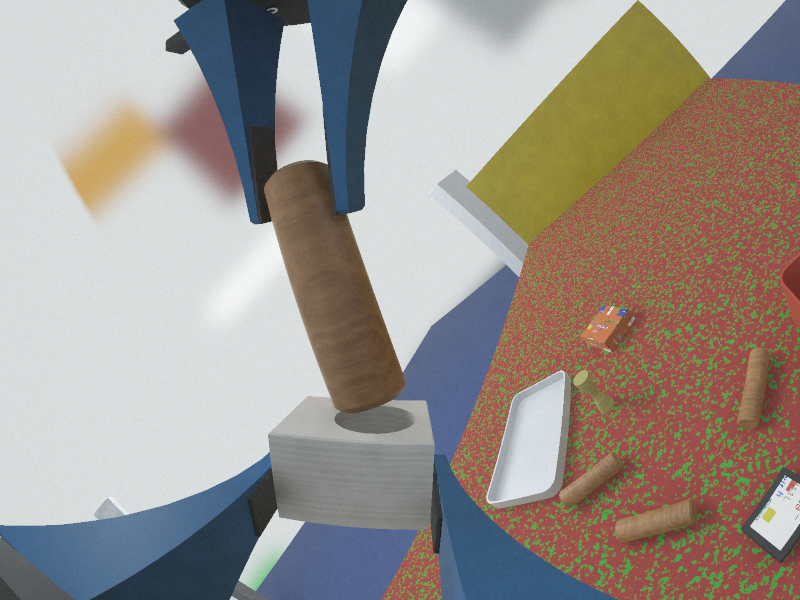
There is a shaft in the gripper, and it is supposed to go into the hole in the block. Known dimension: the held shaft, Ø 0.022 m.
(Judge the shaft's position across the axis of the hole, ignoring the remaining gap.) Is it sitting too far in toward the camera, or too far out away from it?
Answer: Too far out away from it
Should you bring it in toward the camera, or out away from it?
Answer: In toward the camera
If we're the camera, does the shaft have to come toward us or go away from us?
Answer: toward us
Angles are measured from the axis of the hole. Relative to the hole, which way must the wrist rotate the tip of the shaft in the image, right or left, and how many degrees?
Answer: Left, 20 degrees
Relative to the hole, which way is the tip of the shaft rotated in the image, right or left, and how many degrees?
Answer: Right, 20 degrees
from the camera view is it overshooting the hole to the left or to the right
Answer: to the left
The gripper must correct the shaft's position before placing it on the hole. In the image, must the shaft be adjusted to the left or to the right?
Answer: To the right
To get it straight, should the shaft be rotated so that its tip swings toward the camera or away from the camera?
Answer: Away from the camera
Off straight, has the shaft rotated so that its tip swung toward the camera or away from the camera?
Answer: Toward the camera
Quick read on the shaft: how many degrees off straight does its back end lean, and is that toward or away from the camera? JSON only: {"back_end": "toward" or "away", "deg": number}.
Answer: {"back_end": "away", "deg": 3}
